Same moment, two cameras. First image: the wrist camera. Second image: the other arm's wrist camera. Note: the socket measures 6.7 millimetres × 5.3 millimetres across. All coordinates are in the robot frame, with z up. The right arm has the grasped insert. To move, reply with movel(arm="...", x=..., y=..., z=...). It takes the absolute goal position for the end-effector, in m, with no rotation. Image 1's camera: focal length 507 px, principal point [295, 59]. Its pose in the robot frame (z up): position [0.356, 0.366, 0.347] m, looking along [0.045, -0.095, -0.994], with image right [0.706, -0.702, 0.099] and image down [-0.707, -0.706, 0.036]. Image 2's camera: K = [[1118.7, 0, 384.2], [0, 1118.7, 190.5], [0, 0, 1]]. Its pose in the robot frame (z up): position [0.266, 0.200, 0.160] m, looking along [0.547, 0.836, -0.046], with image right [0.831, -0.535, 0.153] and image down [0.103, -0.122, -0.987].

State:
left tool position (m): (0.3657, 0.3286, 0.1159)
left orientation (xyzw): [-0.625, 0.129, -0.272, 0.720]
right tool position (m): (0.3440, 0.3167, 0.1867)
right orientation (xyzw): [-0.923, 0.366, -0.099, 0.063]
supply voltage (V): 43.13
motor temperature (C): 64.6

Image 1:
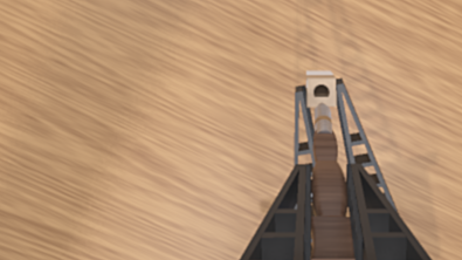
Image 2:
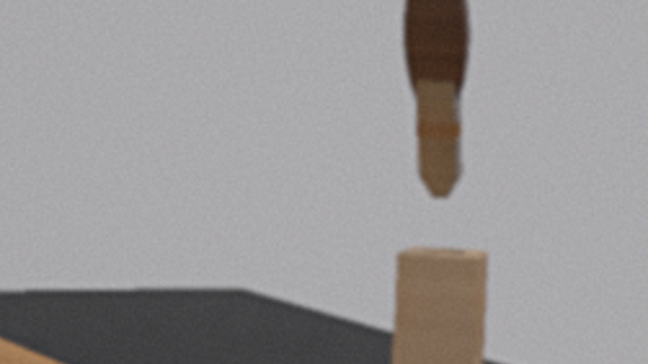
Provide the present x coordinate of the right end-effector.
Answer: 0.3440 m
